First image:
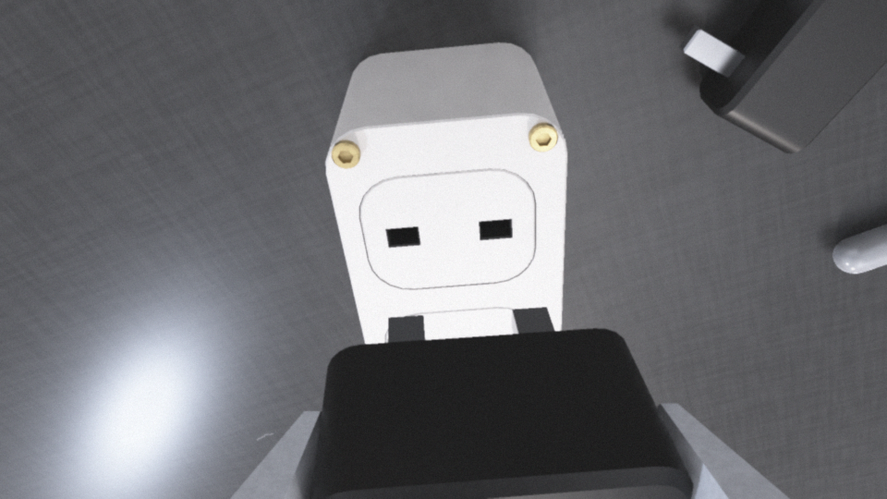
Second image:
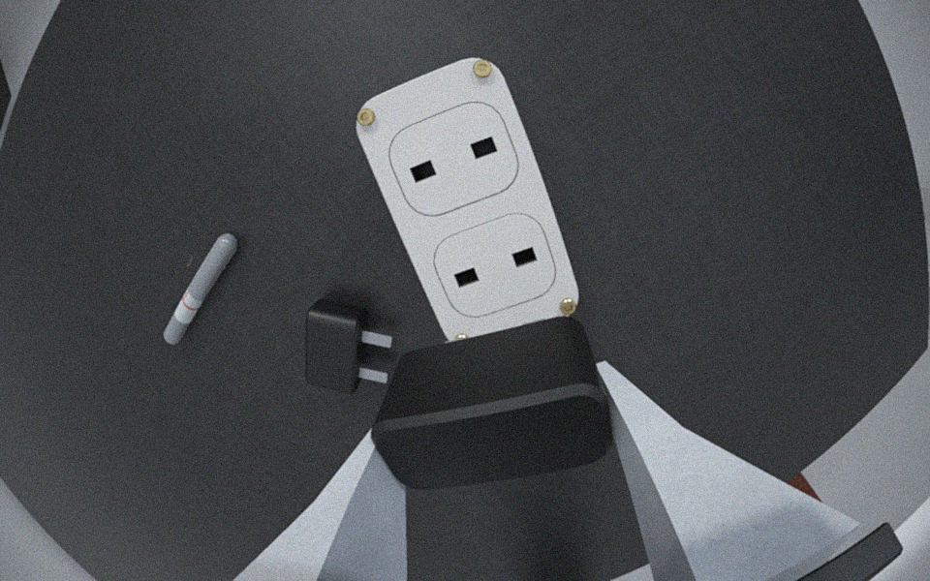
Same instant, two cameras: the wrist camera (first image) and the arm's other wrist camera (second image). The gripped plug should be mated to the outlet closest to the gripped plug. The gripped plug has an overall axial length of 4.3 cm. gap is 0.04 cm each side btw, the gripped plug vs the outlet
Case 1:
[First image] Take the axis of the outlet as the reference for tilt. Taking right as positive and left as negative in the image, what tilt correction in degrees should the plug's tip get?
3°
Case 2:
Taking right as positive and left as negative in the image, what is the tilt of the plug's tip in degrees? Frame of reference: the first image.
-3°
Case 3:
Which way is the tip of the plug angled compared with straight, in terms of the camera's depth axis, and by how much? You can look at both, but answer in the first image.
Away from the camera, 3°
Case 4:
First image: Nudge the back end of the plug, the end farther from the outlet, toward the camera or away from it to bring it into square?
Away from it
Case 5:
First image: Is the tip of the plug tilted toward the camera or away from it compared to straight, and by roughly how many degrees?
Away from the camera, 3°
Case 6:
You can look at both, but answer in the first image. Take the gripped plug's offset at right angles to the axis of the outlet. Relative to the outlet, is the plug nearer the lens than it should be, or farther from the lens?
Nearer
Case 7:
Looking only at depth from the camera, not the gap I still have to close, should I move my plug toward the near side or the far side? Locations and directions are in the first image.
Toward the far side.
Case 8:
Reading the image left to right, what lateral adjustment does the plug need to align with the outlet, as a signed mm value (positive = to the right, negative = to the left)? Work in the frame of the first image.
-3 mm
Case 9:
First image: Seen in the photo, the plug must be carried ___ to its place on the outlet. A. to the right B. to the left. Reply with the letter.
B
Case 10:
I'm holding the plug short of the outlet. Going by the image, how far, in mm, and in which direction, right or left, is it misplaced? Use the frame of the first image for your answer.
3 mm, right
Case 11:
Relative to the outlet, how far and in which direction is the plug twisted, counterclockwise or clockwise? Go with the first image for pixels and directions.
It's twisted 4° clockwise.
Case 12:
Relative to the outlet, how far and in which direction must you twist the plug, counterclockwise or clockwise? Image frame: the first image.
Twist it 4° counterclockwise.
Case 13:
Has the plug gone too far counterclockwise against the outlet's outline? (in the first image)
No
